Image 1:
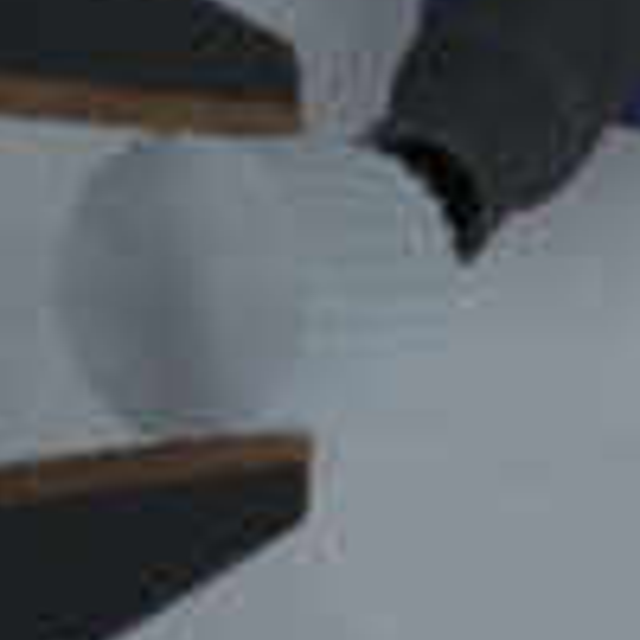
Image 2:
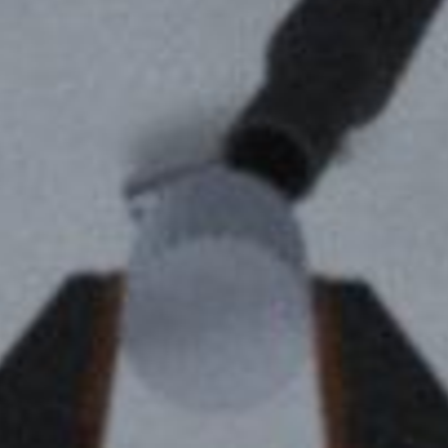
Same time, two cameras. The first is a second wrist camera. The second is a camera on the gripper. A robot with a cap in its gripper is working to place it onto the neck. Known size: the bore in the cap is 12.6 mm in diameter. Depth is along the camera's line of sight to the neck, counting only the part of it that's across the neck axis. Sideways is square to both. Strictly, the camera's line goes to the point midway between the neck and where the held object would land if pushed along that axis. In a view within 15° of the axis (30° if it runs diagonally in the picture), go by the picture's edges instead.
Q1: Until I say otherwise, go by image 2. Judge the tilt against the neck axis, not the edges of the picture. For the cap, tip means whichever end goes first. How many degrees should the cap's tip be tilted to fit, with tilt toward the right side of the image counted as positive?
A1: 11°
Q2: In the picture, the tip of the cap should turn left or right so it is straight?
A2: right
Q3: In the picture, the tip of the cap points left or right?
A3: left
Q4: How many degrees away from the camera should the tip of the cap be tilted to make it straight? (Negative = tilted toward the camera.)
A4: -19°
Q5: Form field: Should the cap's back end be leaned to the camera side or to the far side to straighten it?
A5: The back end should be leaned 19° to the far side.
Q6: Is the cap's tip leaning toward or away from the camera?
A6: It's leaning away from the camera.
